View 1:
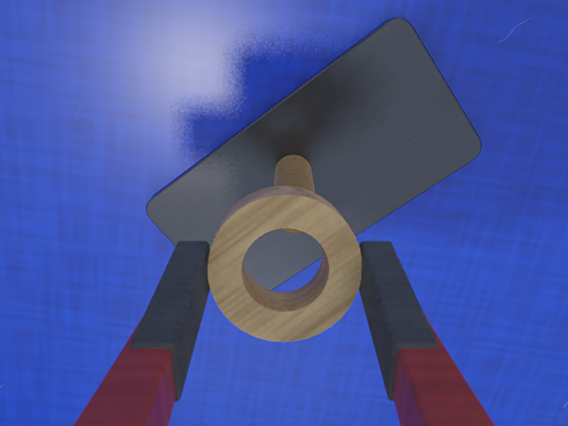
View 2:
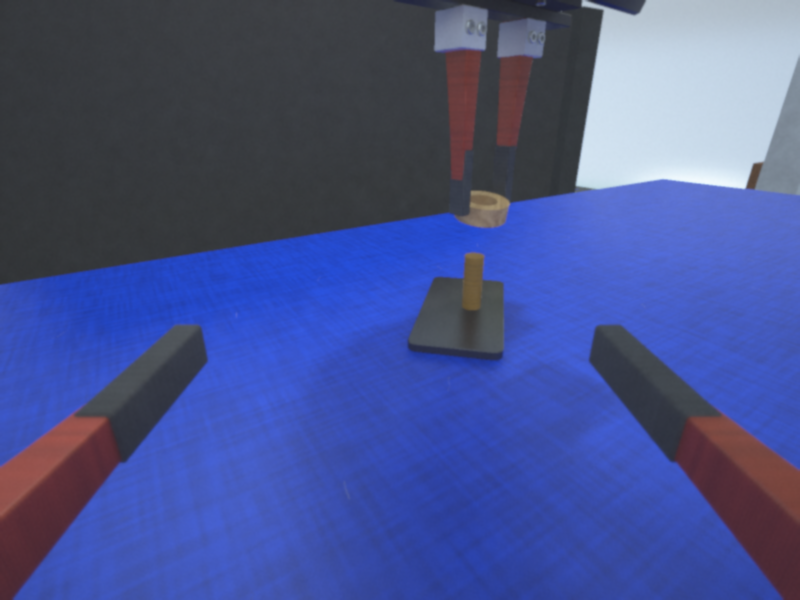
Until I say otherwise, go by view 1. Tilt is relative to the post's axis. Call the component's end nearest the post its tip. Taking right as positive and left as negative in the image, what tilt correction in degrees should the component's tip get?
3°
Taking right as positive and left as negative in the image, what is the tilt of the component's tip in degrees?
-3°
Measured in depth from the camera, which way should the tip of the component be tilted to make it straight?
Toward the camera
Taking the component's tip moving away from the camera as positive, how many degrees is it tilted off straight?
10°
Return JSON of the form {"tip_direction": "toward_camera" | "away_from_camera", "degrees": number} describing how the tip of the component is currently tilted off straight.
{"tip_direction": "away_from_camera", "degrees": 10}
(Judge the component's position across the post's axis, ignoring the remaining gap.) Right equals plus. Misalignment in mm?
-3 mm
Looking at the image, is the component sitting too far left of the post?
Yes
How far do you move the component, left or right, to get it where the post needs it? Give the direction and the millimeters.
3 mm right
